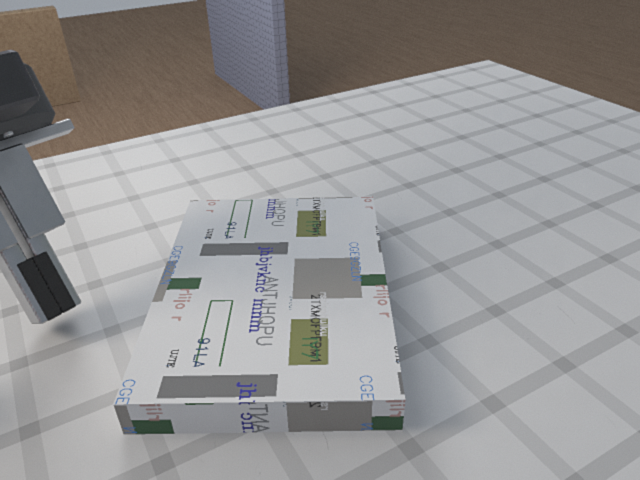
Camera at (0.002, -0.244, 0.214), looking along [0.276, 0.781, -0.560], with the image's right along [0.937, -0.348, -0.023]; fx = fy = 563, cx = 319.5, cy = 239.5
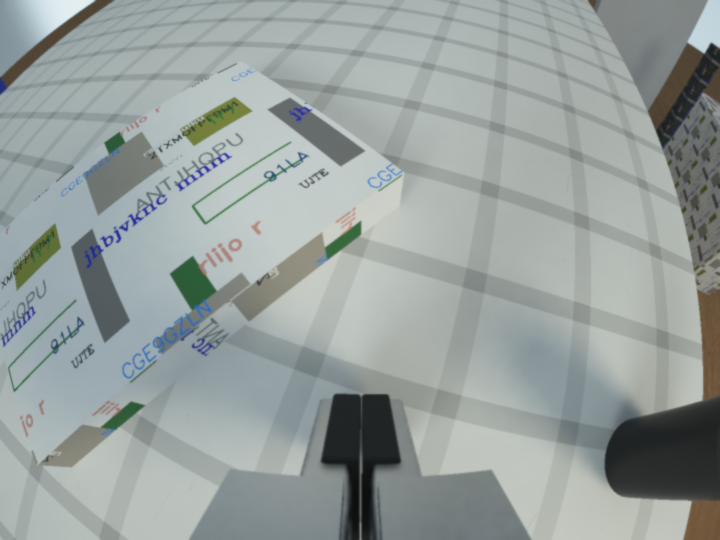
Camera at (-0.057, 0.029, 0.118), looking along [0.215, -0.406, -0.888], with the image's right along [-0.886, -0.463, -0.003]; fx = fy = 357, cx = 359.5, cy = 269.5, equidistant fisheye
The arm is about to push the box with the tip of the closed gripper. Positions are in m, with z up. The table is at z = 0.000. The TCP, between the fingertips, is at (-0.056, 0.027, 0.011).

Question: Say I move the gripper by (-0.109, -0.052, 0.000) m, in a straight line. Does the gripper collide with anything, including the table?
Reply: Yes
